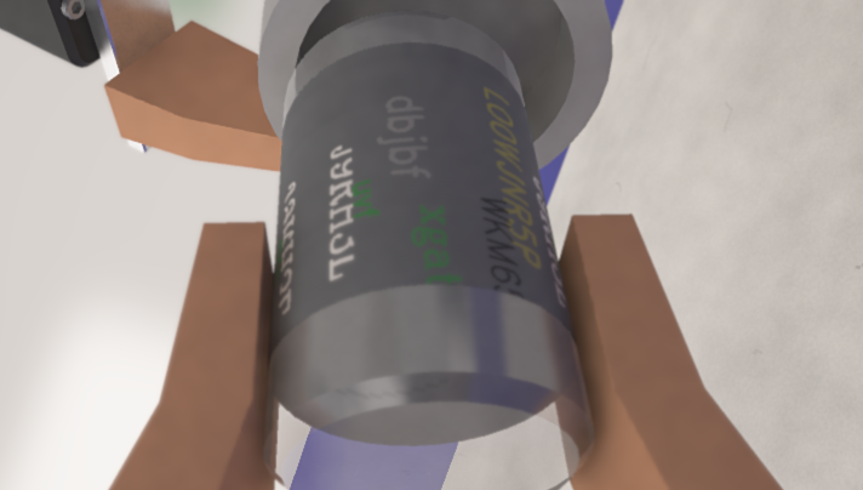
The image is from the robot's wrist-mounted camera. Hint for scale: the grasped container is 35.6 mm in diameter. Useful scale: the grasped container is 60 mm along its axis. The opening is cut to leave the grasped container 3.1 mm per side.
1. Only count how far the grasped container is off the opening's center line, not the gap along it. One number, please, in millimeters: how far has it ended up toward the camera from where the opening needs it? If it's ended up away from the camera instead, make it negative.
-2 mm

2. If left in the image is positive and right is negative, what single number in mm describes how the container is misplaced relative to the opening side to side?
+5 mm

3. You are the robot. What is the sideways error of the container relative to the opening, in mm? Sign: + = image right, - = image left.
-5 mm
